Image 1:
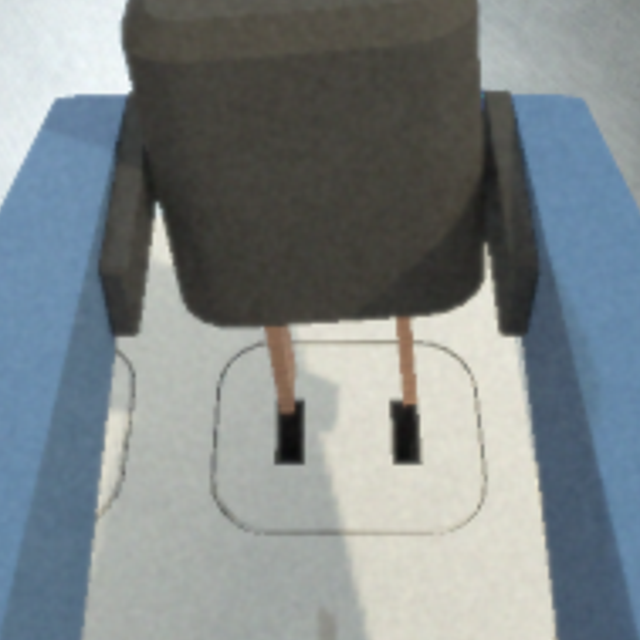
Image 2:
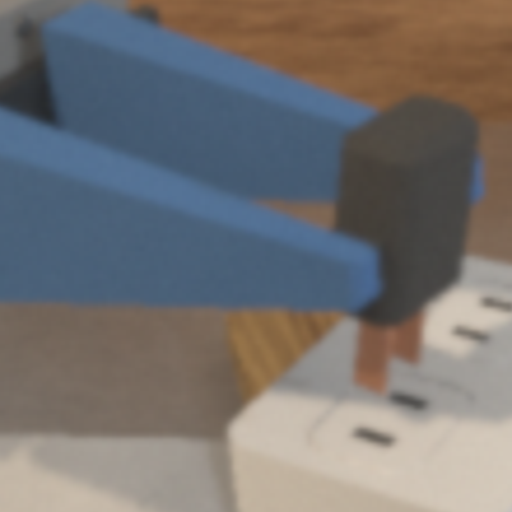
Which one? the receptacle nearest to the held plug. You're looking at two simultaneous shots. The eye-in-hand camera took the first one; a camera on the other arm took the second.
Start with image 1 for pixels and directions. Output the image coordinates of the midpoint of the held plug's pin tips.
[348, 386]
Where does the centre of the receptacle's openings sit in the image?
[347, 431]
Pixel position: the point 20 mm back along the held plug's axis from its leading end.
[330, 248]
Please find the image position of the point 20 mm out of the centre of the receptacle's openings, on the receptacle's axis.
[351, 325]
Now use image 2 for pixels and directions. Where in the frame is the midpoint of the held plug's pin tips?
[386, 374]
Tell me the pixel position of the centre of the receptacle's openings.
[391, 418]
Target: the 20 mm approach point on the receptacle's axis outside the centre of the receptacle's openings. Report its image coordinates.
[383, 323]
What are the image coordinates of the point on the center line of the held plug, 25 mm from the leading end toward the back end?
[399, 251]
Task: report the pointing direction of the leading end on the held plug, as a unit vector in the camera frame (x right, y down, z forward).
[-0.06, 0.95, 0.31]
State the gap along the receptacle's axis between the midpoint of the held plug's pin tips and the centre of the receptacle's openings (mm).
9.4 mm
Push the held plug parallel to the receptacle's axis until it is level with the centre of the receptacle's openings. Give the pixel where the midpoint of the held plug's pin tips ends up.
[390, 418]
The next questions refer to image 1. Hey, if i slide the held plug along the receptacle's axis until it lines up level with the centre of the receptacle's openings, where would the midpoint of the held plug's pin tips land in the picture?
[347, 433]
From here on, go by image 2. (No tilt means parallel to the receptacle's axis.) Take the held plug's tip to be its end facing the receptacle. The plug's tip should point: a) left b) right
b
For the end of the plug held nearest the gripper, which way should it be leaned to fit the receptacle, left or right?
left
